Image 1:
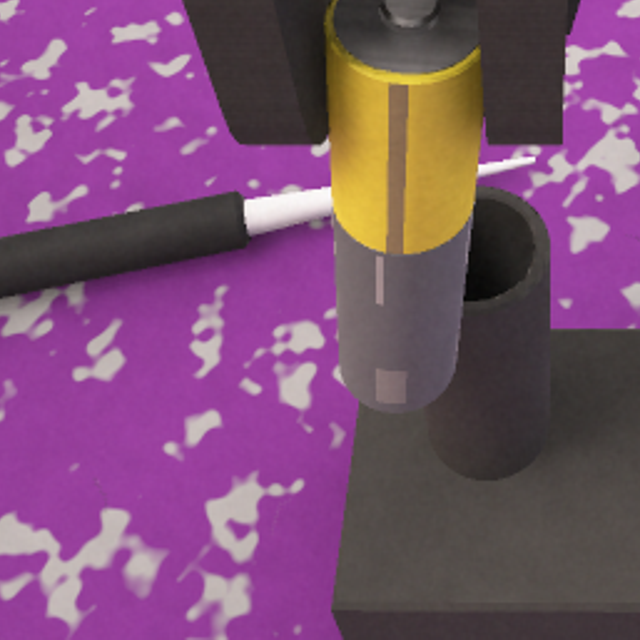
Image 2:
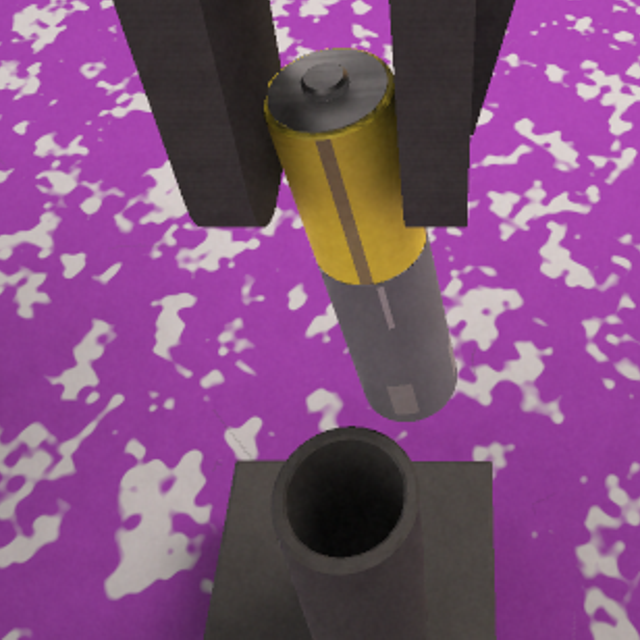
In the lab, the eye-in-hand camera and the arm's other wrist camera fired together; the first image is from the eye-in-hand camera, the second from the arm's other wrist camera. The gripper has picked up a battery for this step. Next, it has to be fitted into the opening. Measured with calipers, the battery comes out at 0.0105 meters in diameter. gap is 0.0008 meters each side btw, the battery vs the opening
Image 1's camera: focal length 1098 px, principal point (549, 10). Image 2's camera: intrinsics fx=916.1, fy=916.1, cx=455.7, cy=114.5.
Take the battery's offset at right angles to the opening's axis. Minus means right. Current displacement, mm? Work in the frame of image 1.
8.5 mm
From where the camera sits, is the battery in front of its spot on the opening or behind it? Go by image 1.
in front
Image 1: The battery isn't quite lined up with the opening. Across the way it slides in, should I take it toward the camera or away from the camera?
away
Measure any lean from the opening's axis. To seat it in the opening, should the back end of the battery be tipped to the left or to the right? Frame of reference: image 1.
left
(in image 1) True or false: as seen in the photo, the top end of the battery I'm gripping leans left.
False
